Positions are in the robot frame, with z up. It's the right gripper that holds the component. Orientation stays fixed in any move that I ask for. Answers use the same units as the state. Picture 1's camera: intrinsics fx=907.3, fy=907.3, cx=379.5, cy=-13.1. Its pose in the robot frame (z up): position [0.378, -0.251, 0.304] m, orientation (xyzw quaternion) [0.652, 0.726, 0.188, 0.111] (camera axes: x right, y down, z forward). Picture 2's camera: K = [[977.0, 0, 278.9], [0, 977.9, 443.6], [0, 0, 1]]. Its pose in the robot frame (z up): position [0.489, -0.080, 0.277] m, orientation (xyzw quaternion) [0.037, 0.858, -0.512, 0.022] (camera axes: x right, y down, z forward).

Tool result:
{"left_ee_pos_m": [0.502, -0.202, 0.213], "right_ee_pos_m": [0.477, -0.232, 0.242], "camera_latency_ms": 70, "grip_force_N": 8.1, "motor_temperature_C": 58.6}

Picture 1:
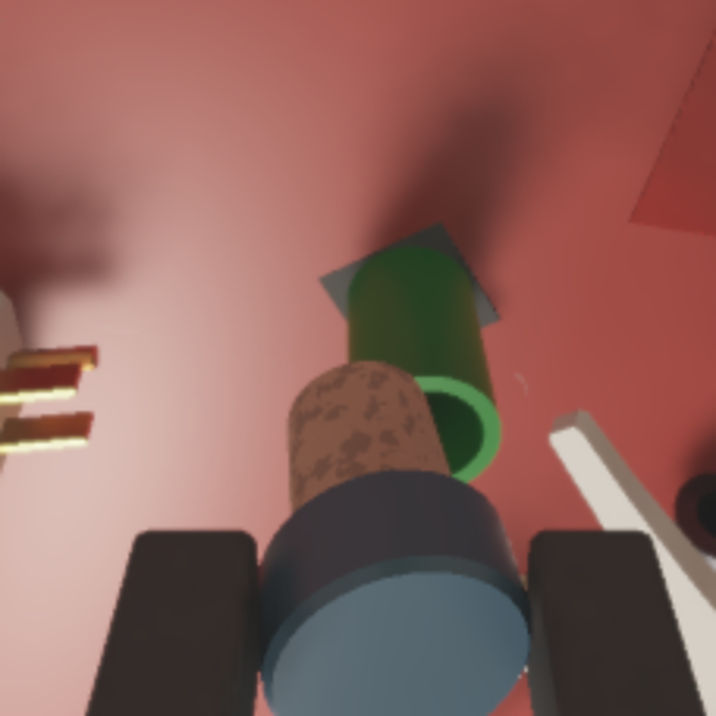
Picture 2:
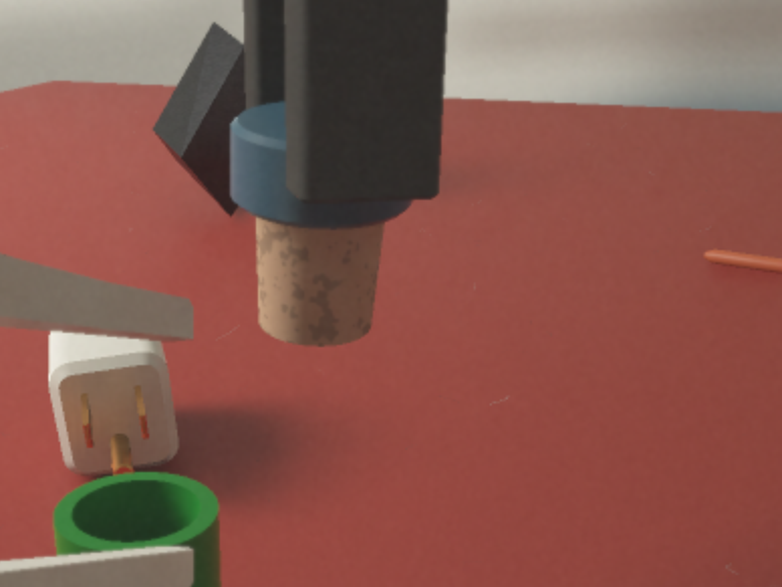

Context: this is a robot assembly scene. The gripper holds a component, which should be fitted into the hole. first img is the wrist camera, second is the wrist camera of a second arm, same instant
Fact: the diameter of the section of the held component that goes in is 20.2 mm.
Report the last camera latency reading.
70 ms
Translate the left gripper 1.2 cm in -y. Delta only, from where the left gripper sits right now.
[0.000, -0.012, 0.000]
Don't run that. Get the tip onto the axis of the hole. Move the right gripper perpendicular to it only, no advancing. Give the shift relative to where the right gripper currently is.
[0.030, 0.016, 0.003]
